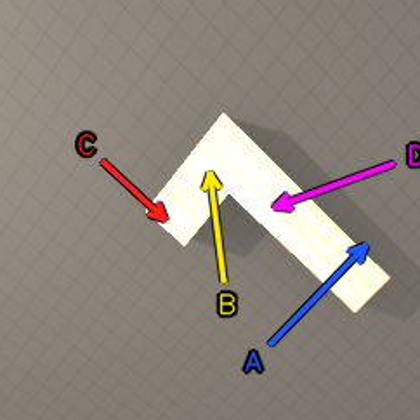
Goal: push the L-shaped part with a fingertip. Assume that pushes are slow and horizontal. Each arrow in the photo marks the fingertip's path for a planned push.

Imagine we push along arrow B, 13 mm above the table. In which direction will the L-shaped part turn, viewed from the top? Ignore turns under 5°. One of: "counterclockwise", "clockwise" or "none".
clockwise
